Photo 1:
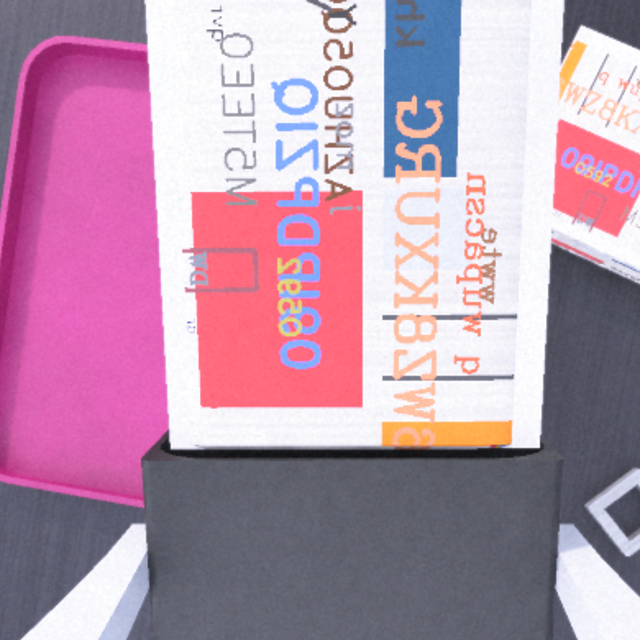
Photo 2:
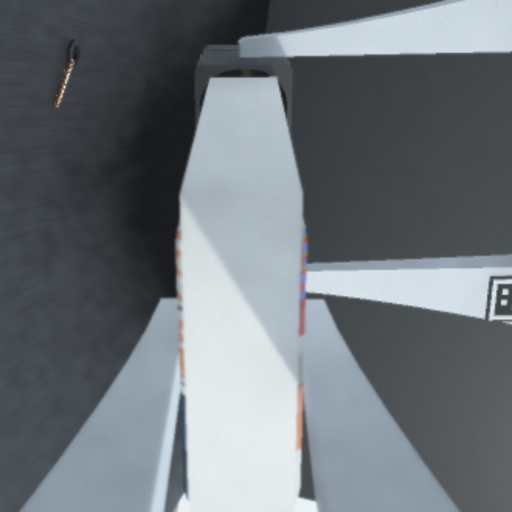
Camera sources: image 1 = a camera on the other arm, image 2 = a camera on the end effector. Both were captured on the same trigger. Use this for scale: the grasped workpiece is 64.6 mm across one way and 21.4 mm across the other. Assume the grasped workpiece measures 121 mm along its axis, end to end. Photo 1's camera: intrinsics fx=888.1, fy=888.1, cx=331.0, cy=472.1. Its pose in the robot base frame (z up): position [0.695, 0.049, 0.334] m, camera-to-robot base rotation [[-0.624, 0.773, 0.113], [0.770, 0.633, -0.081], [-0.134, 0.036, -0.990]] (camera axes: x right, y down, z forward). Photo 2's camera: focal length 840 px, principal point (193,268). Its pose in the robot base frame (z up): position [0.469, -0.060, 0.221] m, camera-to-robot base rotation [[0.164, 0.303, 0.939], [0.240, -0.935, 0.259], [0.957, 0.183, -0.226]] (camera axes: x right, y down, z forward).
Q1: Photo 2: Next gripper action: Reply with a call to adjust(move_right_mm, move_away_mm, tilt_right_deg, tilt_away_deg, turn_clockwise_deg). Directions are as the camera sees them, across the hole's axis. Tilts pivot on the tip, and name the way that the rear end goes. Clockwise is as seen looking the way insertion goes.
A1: adjust(0.0, 0.0, 0, 0, 0)
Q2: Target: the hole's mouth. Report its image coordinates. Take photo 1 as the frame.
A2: (351,441)
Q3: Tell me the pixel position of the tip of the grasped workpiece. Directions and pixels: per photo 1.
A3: (351,435)
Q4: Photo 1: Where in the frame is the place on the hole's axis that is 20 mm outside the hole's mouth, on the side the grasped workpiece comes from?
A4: (351,331)
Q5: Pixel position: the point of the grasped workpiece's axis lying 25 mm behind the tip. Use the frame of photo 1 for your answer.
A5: (350,297)
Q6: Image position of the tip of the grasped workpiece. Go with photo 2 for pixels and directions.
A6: (243,184)
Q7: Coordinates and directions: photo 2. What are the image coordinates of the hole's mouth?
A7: (243,183)
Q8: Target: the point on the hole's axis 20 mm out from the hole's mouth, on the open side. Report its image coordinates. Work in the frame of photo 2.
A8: (243,202)
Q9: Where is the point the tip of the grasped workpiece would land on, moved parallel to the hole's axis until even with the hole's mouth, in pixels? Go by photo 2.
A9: (243,183)
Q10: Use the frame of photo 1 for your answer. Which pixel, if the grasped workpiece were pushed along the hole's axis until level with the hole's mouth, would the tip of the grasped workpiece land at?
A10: (351,441)
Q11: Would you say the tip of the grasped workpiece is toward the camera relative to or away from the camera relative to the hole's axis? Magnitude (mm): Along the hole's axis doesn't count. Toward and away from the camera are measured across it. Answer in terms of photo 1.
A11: 0.0 mm
